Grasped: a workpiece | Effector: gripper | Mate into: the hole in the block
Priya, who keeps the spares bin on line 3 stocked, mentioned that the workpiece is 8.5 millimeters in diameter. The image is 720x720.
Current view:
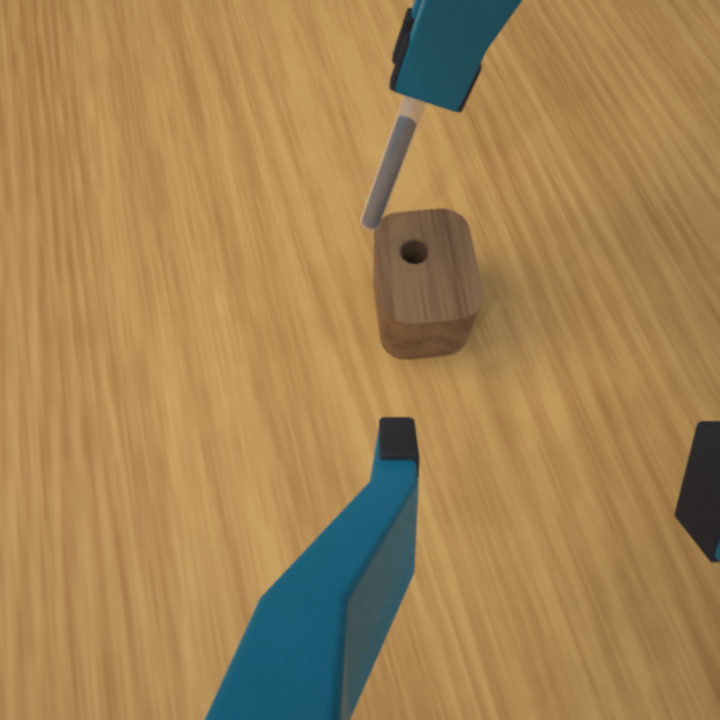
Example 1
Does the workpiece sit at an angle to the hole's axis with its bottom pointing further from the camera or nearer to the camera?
nearer

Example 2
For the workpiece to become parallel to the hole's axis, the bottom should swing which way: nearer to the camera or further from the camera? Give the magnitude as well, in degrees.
20° further

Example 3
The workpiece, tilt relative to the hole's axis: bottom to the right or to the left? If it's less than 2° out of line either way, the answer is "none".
left

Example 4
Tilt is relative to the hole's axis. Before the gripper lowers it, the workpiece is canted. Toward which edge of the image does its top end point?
Right

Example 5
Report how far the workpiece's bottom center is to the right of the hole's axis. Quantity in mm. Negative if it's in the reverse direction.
-20.1

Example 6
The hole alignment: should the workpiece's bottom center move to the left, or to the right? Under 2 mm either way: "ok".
right

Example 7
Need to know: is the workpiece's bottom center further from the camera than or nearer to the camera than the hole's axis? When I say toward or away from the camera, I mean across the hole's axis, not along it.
further

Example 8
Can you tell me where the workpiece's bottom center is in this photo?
[369, 225]

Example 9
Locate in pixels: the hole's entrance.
[414, 251]

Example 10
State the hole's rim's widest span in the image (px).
28

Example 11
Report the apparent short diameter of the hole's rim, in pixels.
24

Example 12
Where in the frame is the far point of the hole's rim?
[415, 239]

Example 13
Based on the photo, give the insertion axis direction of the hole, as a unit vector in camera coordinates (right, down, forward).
[0.00, 0.38, 0.93]

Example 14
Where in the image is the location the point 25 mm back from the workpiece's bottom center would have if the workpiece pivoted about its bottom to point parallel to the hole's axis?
[369, 185]

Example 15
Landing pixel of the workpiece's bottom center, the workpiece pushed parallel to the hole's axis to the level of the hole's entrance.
[369, 244]

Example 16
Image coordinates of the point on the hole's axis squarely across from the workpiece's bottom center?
[417, 231]

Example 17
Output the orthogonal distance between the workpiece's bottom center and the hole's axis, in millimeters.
20.2
